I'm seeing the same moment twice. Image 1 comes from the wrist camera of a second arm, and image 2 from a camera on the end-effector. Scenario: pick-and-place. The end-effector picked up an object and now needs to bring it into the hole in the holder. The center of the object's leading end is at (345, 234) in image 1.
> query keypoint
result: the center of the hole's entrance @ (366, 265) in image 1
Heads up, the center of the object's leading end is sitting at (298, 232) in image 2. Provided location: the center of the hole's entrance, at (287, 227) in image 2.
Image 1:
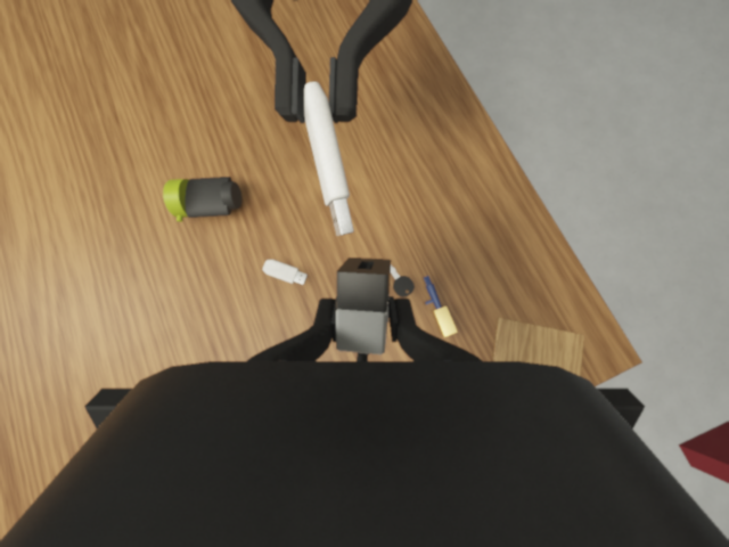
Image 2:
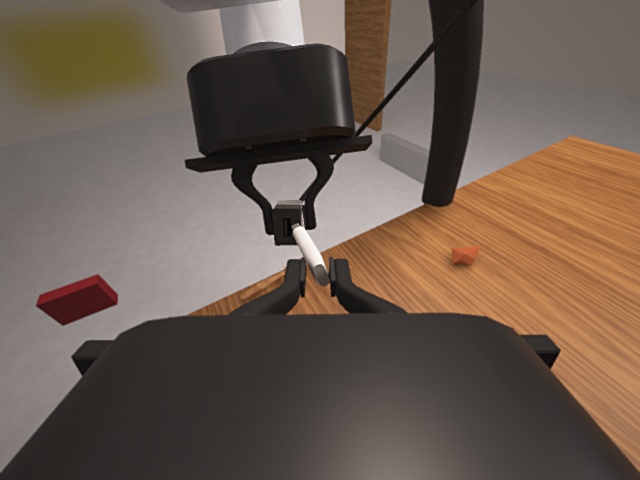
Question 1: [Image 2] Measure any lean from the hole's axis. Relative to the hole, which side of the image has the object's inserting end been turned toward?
Left
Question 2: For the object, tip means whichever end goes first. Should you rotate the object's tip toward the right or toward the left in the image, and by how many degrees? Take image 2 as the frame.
Toward the right, 16°
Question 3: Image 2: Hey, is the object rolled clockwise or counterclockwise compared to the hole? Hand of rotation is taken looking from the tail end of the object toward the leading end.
Counterclockwise
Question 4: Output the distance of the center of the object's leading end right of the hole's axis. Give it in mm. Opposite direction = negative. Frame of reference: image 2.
7.7
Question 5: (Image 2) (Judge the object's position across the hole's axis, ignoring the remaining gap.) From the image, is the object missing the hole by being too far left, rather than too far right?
No
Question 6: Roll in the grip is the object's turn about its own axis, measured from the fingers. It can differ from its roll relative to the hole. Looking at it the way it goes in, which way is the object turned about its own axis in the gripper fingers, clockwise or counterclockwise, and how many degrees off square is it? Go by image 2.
20° counterclockwise
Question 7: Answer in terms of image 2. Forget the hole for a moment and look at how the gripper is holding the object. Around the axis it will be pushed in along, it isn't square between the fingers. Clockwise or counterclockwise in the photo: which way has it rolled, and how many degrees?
counterclockwise, 20 degrees
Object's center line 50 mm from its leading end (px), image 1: (311, 92)
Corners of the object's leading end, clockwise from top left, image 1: (336, 236), (341, 235), (354, 232), (348, 233)
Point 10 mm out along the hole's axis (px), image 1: (367, 237)
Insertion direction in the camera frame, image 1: [-0.03, 0.98, 0.22]
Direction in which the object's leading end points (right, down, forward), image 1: [0.22, 0.97, 0.10]
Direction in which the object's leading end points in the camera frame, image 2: [-0.27, -0.36, 0.89]
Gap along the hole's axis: 10.9 mm
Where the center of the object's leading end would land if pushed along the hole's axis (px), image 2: (299, 227)
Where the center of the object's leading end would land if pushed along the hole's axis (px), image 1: (344, 263)
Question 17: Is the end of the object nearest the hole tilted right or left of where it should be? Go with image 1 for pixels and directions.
right
